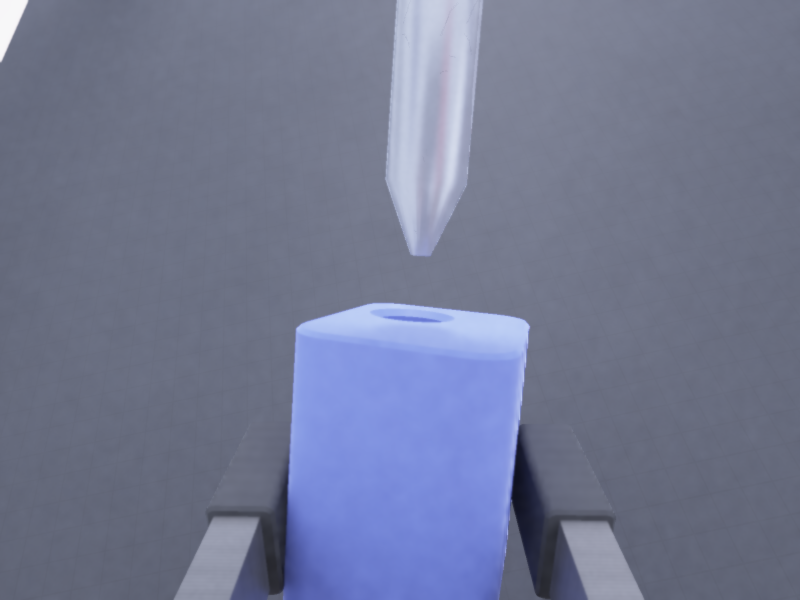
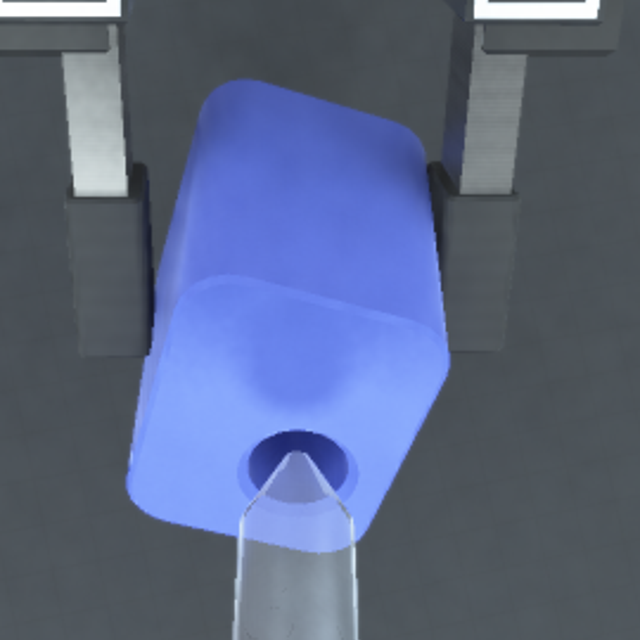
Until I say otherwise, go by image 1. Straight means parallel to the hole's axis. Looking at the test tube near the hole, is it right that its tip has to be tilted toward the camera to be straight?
Yes
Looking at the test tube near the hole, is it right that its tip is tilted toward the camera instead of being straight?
No
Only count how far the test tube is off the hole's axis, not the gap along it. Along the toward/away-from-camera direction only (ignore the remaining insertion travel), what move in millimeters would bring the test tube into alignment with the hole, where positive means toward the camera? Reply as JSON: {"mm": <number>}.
{"mm": -13}
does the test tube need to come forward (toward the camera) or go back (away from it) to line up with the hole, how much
back, 13 mm
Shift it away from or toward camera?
Away
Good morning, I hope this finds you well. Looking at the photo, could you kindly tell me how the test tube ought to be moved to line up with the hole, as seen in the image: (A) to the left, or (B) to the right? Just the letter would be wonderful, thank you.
A
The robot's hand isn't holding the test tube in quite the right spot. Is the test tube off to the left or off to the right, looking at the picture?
It's off to the right.
